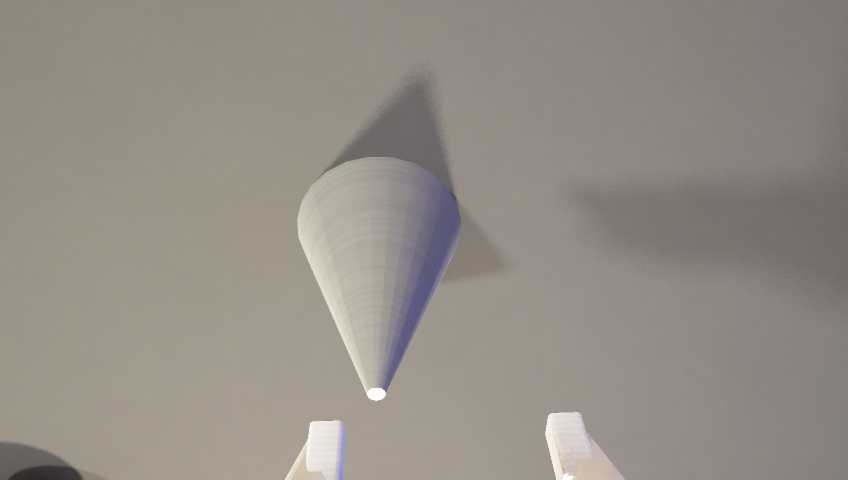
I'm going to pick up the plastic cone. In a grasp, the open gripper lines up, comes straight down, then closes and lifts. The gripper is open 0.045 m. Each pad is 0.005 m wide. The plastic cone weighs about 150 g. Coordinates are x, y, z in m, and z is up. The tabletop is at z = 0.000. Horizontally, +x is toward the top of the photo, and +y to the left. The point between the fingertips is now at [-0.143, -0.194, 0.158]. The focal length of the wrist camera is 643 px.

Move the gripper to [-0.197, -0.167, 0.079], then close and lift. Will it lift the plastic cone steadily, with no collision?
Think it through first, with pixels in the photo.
Open fingertips: [294, 354] and [416, 350]
Their height above the table: 0.079 m
Way in: clear.
The fingers overlap it by 0.021 m from their tips.
Width at the pads: 0.020 m
Once gripped, the pads press on it about 20° from head-on.
Weight: about 150 g
Center of mass: [379, 264], 0.001 m horizontally from the middle of where it's gripped
The pads can hold that.
Answer: Yes.
